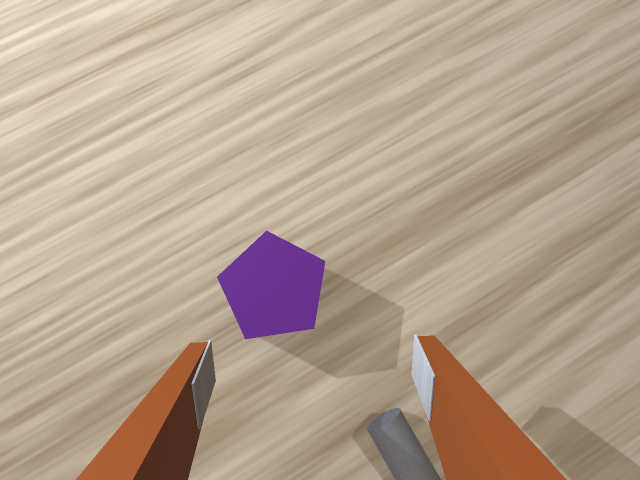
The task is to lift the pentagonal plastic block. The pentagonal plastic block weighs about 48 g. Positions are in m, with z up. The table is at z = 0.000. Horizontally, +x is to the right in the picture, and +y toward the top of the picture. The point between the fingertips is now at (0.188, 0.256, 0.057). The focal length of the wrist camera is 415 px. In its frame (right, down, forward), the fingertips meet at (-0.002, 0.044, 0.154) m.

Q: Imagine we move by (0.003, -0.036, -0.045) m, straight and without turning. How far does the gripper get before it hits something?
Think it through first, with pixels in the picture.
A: Path of the gripper's tip: (313, 357) to (320, 429)
Height above the table: 0.057 m to 0.012 m
After 0.046 m, a finger hits the solid steel rod at (402, 430).
Answer: About 0.046 m

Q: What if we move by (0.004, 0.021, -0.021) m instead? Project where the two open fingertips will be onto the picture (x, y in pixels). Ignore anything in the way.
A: (237, 306) and (409, 301)

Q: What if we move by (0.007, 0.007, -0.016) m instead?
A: (239, 339) and (418, 333)

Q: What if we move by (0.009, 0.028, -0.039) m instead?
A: (255, 291) and (409, 287)

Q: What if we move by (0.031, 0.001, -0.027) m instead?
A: (299, 353) and (468, 348)
